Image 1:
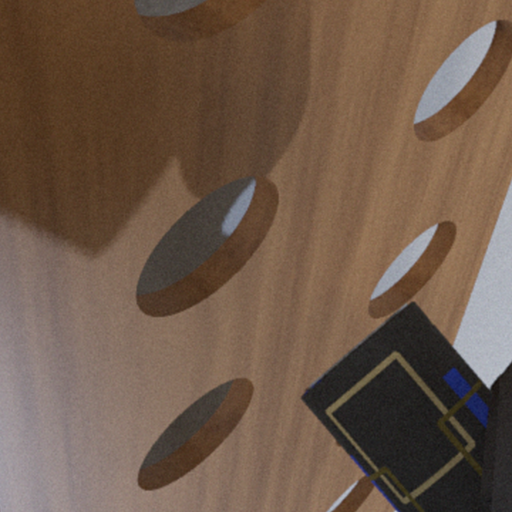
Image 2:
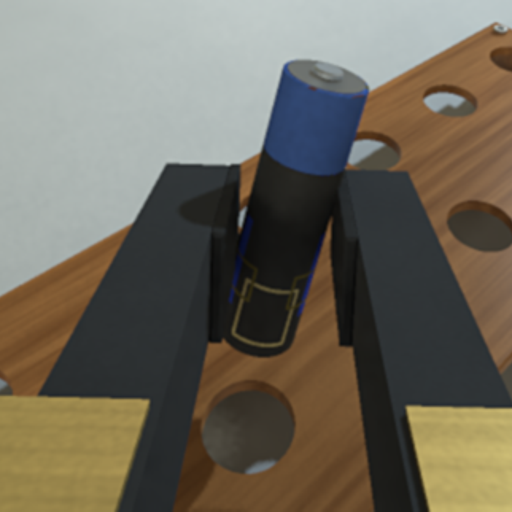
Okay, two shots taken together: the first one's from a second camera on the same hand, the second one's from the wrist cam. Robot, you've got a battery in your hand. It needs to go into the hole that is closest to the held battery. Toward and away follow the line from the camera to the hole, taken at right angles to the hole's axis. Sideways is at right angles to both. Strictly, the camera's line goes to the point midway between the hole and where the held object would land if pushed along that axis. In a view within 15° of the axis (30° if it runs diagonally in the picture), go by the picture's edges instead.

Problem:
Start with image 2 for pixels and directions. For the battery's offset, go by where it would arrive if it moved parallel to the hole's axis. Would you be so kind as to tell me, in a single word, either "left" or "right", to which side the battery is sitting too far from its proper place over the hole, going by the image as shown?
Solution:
right

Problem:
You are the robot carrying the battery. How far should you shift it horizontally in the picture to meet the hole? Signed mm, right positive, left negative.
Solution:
-1.2 mm

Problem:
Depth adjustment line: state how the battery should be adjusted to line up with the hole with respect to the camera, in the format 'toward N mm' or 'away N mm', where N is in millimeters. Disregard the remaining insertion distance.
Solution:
toward 8.9 mm

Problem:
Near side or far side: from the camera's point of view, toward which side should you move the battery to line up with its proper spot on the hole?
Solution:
Near side

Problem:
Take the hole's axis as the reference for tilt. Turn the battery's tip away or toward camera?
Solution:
away

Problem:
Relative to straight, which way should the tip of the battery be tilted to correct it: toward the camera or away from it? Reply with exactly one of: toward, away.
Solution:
away

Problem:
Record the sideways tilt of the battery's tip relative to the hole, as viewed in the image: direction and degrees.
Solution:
Left, 12.8°
